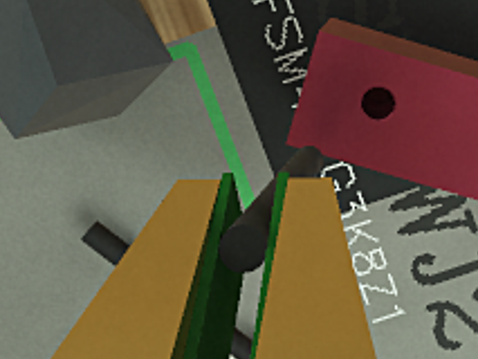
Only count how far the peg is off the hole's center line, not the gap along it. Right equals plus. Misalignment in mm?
-9.7 mm
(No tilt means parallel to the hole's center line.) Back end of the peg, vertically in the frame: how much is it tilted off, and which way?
6°, up
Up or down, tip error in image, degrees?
Down 6°
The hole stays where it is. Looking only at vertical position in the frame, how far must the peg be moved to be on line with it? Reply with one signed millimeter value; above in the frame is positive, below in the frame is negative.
+6.3 mm
